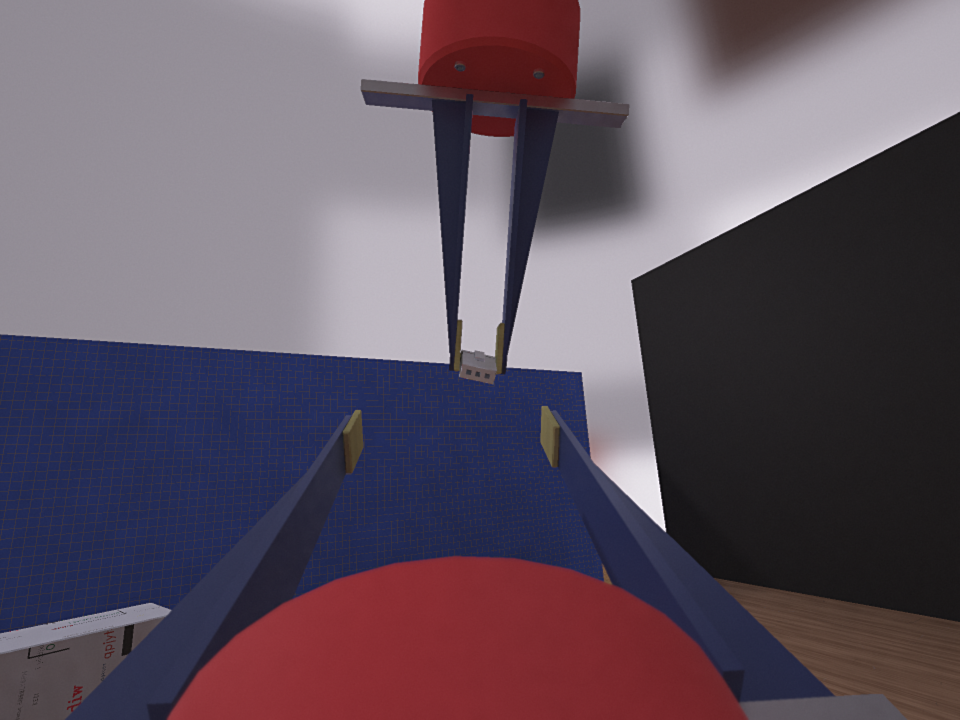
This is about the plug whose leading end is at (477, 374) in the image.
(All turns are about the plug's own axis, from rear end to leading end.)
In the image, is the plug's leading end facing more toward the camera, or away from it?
Toward

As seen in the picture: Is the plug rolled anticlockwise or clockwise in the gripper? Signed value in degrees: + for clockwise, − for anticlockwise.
9
